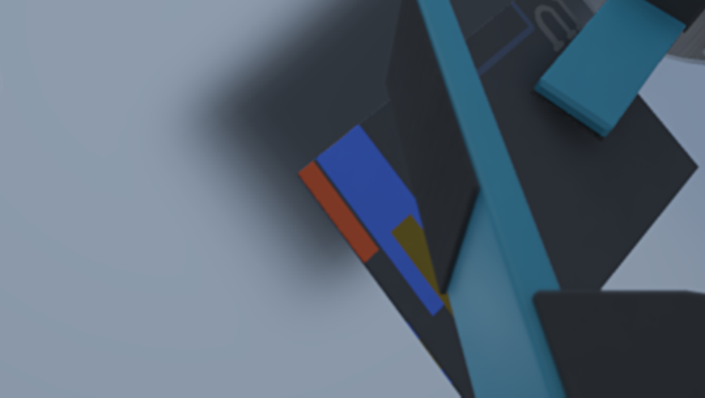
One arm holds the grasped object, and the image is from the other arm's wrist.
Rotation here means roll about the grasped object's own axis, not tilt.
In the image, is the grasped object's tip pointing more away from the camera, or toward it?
toward

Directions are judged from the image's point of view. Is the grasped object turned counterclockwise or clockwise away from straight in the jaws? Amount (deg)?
19.7 deg clockwise
